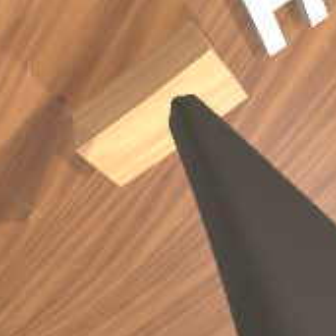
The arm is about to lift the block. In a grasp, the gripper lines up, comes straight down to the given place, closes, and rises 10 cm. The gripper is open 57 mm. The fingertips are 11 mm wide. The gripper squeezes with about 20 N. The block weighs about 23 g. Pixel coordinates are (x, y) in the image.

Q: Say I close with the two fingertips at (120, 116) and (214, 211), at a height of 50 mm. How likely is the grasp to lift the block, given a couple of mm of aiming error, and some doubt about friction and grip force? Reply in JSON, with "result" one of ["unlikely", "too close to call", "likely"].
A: {"result": "unlikely"}
